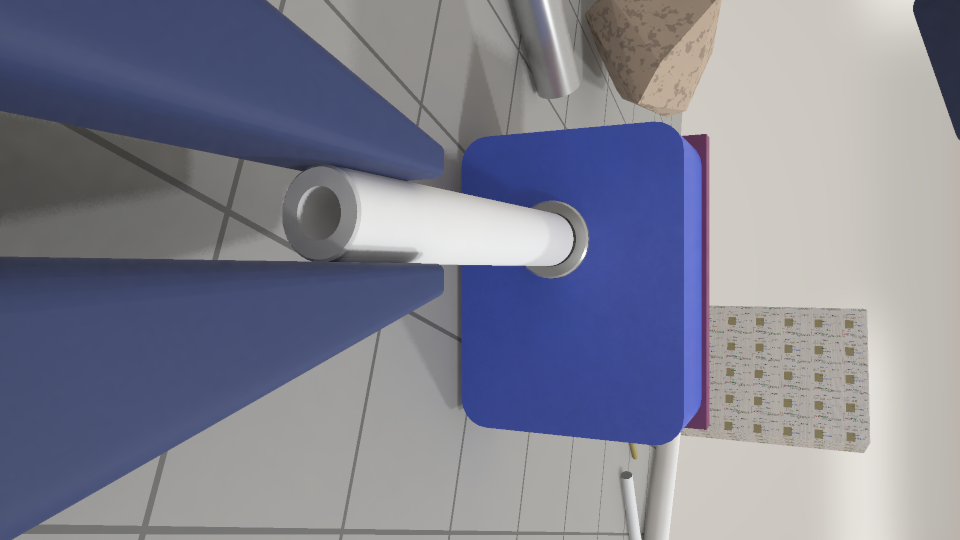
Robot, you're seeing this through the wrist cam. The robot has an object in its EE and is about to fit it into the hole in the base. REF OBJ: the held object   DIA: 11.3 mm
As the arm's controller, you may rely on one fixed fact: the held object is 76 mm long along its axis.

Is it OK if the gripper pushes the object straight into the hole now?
Yes. It's lined up and straight, so push it straight in.

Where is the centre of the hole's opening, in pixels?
(549, 239)

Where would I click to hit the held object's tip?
(547, 239)

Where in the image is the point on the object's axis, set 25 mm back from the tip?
(500, 233)

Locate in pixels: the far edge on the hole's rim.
(525, 236)

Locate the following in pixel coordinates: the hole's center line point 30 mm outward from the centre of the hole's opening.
(491, 232)

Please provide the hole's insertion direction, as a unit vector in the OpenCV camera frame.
[0.43, 0.00, 0.90]

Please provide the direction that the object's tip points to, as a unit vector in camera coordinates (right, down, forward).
[0.43, 0.00, 0.90]

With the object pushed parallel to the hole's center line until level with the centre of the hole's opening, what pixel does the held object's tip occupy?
(550, 239)
